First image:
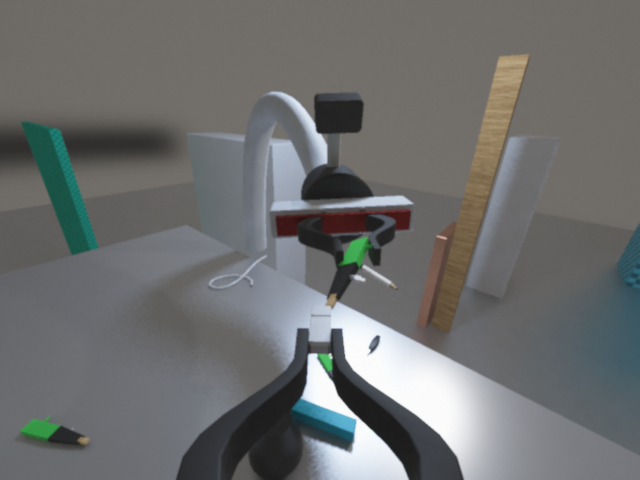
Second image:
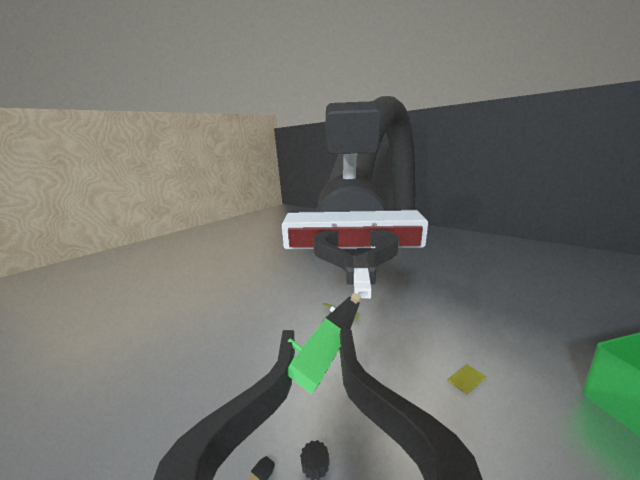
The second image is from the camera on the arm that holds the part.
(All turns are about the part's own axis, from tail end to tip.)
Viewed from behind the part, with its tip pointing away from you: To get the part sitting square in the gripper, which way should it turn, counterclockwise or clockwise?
Counterclockwise
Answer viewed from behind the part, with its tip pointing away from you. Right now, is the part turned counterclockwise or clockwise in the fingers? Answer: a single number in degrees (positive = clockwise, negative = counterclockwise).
27
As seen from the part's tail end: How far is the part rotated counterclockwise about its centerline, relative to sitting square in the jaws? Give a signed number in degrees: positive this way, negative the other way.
-27
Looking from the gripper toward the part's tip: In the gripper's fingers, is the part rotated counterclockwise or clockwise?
Clockwise
